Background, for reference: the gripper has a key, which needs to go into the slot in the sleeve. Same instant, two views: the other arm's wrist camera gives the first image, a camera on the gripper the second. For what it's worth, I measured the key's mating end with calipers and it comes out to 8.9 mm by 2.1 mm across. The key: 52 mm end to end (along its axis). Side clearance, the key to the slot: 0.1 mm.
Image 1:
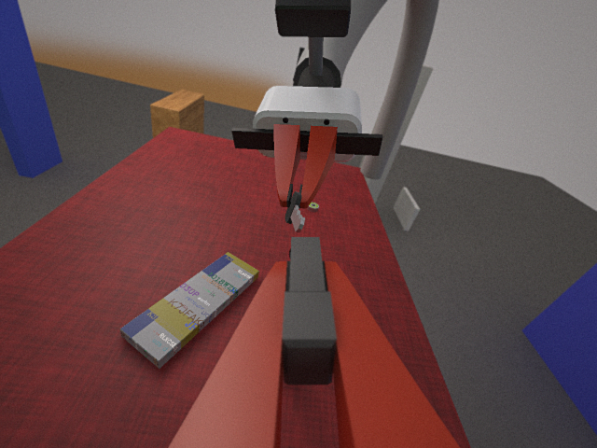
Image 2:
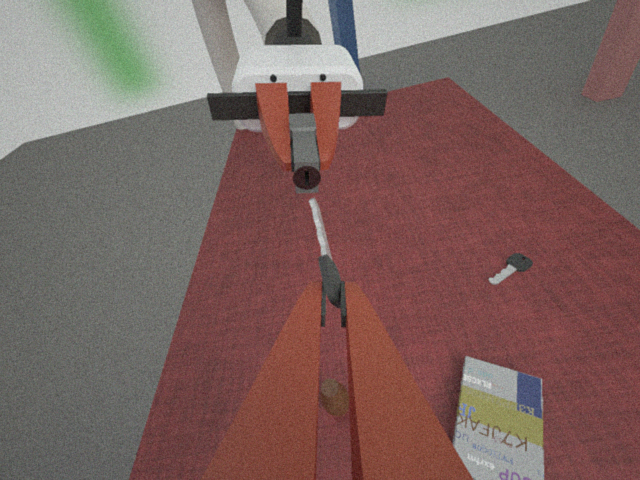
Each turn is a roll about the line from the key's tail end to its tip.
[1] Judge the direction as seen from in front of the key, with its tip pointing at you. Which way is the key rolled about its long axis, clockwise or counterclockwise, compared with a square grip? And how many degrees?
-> clockwise, 19°

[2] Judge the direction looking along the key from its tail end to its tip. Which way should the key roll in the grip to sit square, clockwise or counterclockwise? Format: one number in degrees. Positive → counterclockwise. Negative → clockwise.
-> -19

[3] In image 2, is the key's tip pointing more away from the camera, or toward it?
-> away
